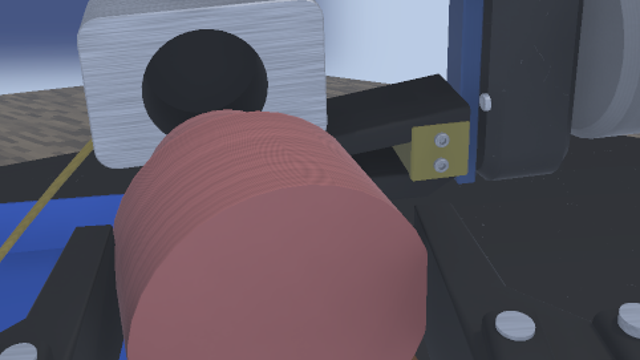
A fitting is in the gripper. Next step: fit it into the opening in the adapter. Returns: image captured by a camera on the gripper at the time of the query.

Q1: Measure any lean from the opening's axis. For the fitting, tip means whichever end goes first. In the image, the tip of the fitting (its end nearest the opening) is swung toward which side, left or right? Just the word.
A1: left
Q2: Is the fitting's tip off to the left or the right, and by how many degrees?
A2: The left, 8°
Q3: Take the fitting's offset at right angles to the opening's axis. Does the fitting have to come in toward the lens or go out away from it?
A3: in
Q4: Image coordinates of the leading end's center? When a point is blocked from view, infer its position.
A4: [218, 177]
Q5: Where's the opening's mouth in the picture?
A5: [205, 89]
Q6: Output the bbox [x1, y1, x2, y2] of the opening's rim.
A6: [141, 29, 267, 145]
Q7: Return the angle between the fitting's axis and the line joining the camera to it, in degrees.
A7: 31°
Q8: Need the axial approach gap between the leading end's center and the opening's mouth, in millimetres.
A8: 35.1 mm
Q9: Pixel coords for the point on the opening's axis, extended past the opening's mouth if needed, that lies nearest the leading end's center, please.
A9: [217, 153]
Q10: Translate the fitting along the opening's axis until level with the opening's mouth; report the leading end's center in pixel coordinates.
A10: [206, 108]
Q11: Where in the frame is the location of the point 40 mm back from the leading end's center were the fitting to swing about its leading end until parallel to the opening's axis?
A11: [240, 304]
